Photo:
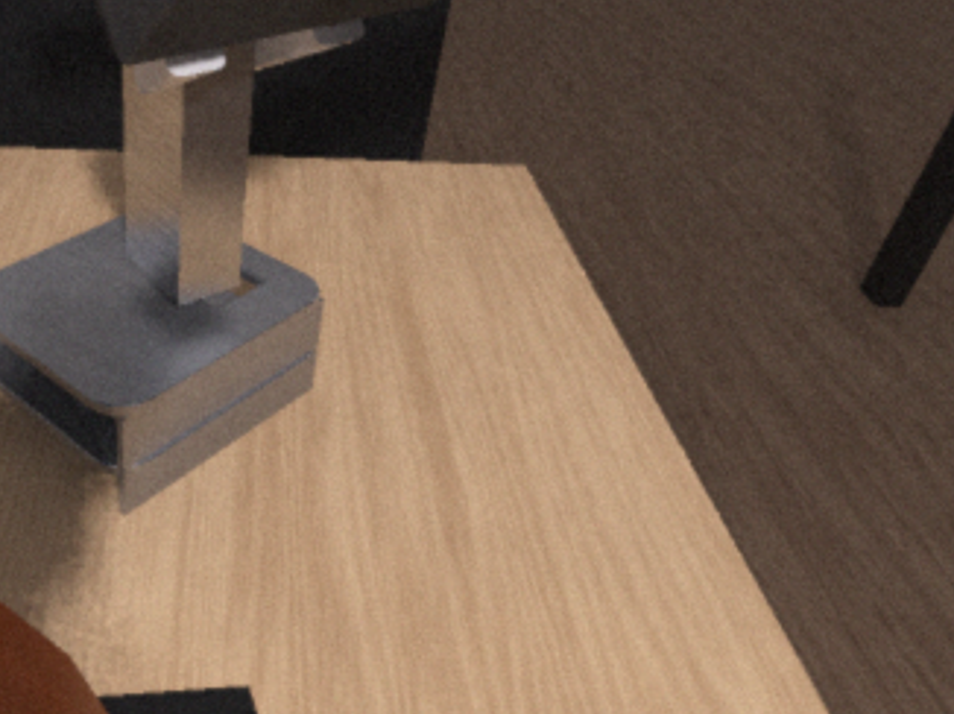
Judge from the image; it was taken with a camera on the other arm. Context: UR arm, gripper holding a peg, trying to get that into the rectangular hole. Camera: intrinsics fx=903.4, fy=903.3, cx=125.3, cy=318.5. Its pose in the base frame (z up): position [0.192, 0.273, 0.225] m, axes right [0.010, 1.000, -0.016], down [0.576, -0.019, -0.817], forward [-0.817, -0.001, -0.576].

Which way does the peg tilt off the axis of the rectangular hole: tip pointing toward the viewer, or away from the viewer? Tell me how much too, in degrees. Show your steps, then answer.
If it were straight, the peg would be seen about 58° from end-on
It's seen about 58° from end-on
Its upper end leans 58 - 58 = 0°
Answer: 0°

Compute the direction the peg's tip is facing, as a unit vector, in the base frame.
[0.00, 0.00, -1.00]

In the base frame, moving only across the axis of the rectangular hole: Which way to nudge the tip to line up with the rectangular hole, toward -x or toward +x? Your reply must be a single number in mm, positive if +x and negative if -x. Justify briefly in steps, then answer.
Move to the right ≈ 8.4 mm, along [0.09, 1.00, 0.00]
Move away from the viewer ≈ 13.0 mm, along [-1.00, 0.09, 0.00]
x: 8.4 × 0.09 + 13.0 × -1.0 = -12.2 mm
Answer: -12.2

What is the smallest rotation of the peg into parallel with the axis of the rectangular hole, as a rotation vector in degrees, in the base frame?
[0, 0, 0]

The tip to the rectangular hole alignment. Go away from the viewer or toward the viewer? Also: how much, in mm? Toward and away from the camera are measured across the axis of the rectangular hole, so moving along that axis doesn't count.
Away, 13.0 mm

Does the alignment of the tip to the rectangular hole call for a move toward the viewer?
No

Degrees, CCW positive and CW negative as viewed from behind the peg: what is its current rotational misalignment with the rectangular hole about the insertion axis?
-14°

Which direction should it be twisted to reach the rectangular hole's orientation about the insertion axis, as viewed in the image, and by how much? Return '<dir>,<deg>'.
counterclockwise,14

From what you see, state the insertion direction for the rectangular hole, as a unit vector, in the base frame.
[0.00, 0.00, -1.00]
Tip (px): [181, 272]
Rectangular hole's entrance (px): [204, 272]
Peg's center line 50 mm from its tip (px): [184, 141]
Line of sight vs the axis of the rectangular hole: 58°
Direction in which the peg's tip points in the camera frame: [0.02, 0.82, 0.58]
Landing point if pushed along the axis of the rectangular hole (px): [180, 291]
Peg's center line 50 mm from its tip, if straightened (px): [184, 141]
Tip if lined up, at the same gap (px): [205, 254]
